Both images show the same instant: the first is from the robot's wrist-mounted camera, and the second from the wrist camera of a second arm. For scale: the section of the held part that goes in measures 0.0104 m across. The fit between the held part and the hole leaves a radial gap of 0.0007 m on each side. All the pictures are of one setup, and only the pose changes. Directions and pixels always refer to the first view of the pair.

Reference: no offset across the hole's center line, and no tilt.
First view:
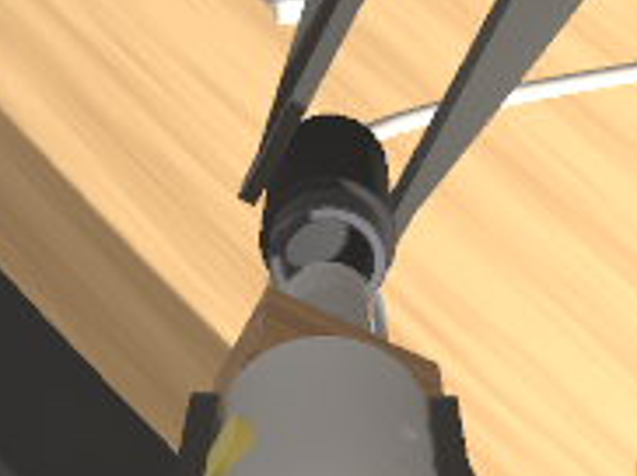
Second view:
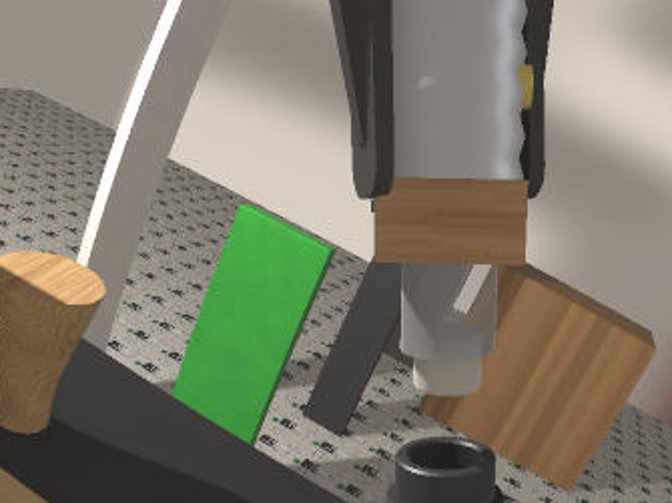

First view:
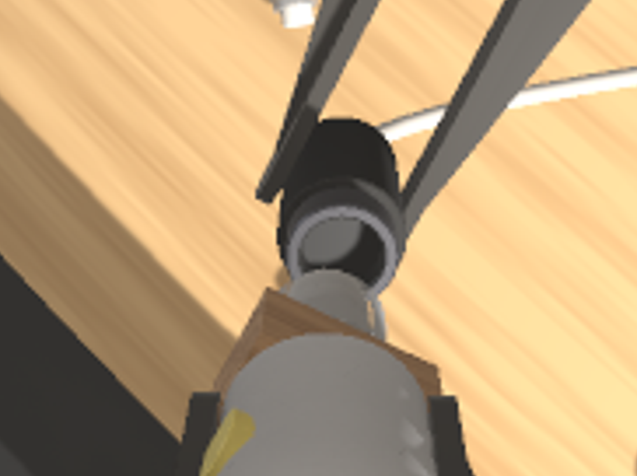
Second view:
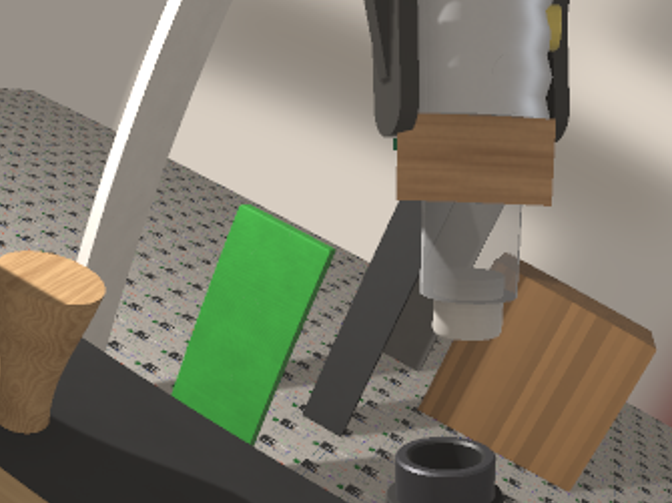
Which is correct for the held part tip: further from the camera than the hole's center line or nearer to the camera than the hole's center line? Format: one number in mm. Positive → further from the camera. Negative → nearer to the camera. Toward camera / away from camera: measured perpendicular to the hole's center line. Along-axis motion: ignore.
-2.1
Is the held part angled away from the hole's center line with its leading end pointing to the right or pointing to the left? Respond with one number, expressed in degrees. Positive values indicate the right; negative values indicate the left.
0
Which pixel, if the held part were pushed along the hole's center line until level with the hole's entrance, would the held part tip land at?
x=327, y=243

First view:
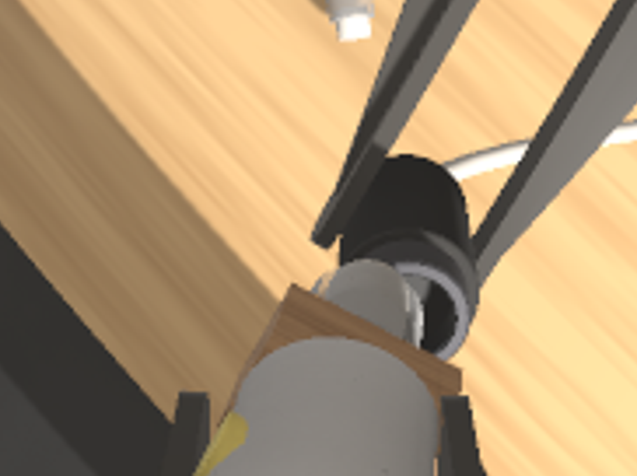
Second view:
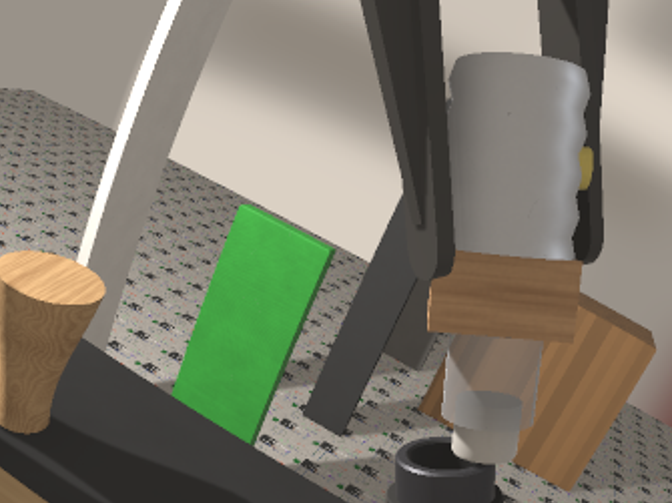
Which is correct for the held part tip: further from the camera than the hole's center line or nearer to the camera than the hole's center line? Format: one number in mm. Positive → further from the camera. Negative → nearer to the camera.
-3.6
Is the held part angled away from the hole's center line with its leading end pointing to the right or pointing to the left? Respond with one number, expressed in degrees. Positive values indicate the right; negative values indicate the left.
5
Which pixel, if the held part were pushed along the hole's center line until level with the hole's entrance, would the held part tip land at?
x=368, y=293

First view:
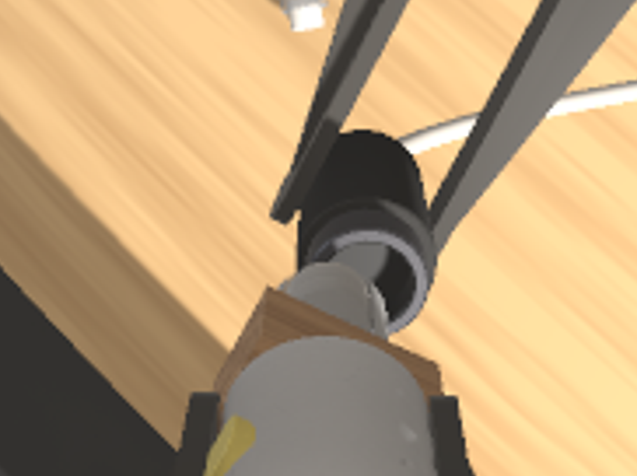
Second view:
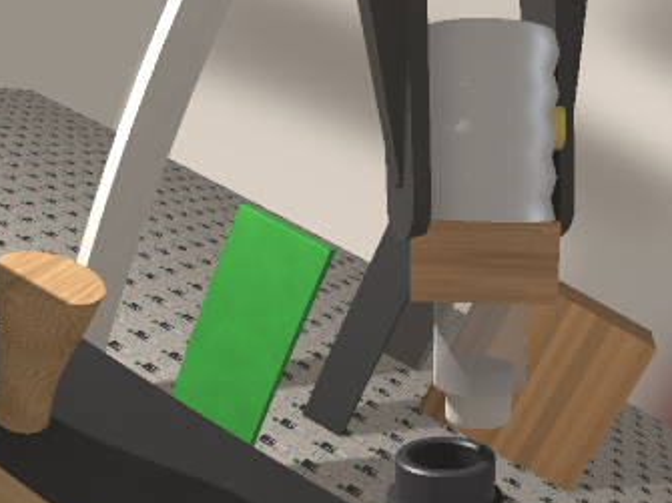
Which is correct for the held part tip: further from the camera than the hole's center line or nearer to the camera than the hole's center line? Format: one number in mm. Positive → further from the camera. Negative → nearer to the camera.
-1.0
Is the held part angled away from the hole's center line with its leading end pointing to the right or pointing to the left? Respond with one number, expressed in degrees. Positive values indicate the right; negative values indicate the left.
0
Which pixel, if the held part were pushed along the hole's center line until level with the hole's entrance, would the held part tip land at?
x=327, y=279
